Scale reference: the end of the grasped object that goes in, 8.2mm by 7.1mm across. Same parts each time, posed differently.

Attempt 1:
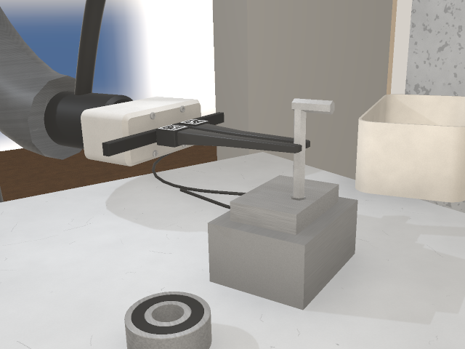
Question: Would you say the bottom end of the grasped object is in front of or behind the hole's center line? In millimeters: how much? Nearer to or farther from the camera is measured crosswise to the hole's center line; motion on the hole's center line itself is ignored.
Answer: 0.0 mm
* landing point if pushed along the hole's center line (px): [298, 197]
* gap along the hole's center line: 0.4 mm

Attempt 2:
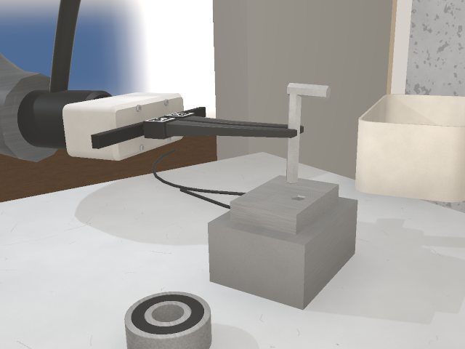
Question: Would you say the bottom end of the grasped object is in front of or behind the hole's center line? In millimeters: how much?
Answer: 2.3 mm behind
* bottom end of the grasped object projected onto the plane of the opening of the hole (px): [291, 196]
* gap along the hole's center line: 10.0 mm

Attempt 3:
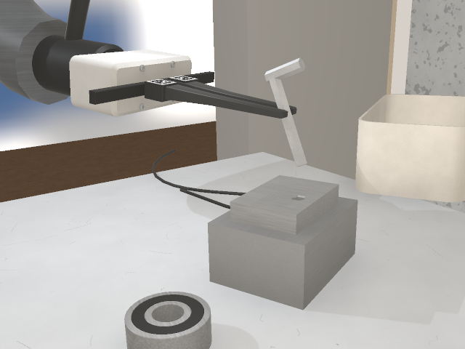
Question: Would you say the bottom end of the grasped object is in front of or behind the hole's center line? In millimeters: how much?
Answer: 1.4 mm behind
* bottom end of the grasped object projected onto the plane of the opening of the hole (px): [301, 197]
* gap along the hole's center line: 21.7 mm

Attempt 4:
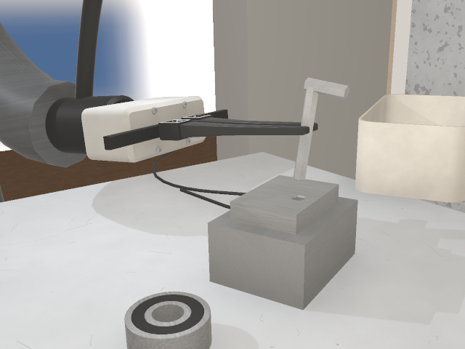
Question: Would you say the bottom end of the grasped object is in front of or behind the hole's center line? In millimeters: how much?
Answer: 4.2 mm in front
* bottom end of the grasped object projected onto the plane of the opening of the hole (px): [298, 199]
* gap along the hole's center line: 14.4 mm

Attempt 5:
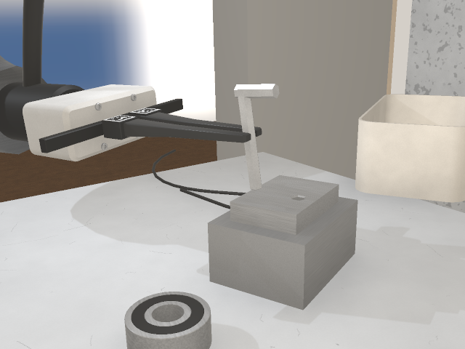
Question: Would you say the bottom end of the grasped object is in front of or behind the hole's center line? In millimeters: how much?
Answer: 18.9 mm in front
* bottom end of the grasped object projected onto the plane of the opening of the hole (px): [256, 207]
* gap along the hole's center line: 12.7 mm

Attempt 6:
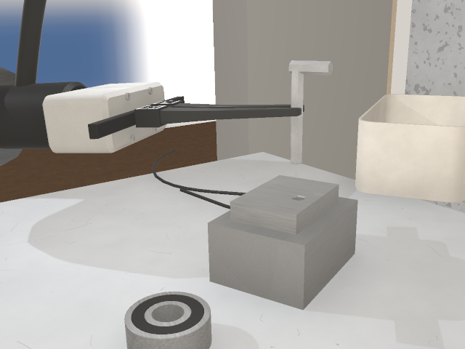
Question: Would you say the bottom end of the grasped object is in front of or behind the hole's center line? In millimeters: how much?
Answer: 1.2 mm behind
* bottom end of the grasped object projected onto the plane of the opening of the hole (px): [295, 197]
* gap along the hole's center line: 23.4 mm

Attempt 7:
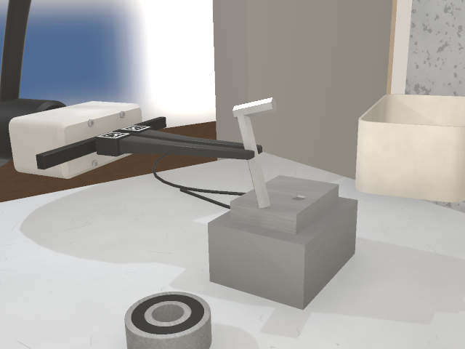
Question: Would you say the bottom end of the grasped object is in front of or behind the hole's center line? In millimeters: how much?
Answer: 20.8 mm in front
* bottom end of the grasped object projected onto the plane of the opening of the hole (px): [264, 208]
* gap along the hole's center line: 1.0 mm

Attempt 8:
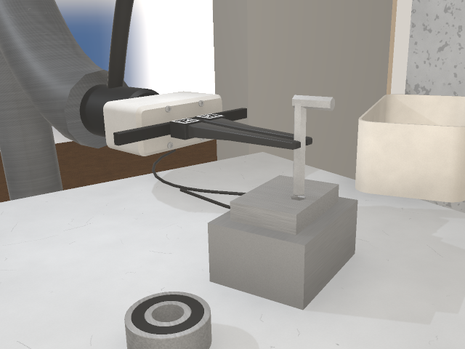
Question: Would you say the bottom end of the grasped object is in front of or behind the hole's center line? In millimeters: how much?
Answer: 0.0 mm
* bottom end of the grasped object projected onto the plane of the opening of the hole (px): [298, 197]
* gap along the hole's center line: 2.5 mm
